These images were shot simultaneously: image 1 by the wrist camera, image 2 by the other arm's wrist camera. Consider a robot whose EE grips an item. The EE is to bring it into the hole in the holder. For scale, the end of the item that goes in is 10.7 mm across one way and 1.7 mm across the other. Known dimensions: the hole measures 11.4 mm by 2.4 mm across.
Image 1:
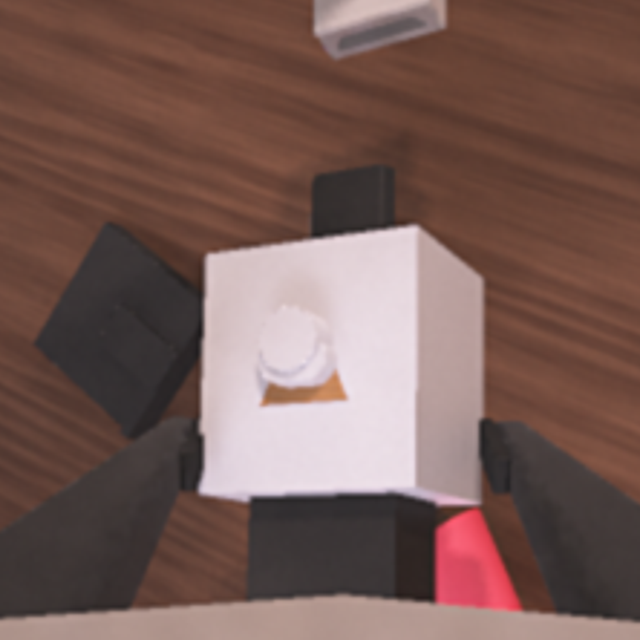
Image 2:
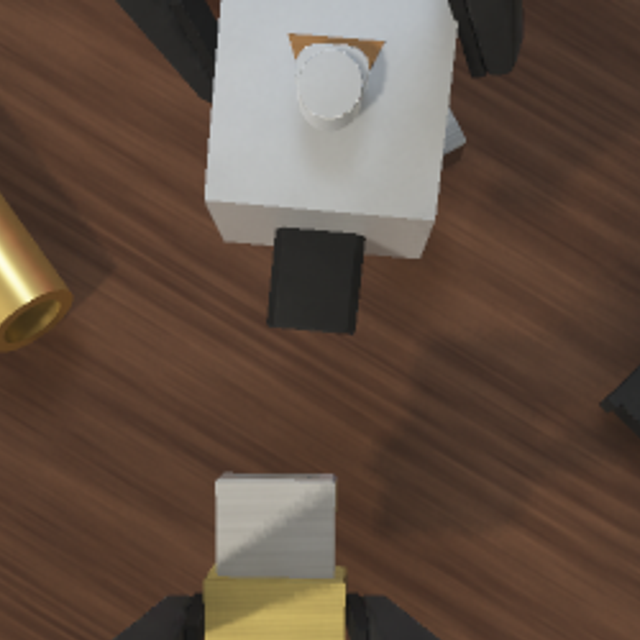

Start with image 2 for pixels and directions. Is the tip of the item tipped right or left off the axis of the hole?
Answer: Left

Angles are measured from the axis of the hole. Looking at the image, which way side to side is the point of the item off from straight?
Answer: Left

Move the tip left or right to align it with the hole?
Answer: Left

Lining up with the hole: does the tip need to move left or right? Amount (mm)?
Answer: Left, 4.0 mm

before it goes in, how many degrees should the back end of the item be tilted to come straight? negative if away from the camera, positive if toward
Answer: +7.6°

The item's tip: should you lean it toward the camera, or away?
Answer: away

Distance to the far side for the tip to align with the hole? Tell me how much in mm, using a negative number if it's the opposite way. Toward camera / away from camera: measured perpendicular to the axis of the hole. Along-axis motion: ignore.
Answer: 0.2

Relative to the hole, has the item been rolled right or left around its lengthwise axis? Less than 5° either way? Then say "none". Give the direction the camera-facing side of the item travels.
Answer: none

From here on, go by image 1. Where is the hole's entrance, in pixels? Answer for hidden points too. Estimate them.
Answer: (379,32)

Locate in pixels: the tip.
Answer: (350,171)

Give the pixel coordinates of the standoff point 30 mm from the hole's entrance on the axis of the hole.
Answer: (383,264)

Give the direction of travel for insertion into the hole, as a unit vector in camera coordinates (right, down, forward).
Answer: [-0.01, -0.96, 0.30]

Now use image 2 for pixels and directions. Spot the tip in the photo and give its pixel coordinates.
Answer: (310,330)

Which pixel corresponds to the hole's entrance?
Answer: (277,476)

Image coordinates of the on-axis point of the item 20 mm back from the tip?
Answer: (328,153)

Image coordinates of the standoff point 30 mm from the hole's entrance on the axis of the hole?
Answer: (277,217)

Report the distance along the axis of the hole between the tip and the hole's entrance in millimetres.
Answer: 17.5 mm

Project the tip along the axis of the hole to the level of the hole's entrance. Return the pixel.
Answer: (309,476)

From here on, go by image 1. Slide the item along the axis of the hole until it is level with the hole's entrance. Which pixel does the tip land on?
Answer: (349,42)
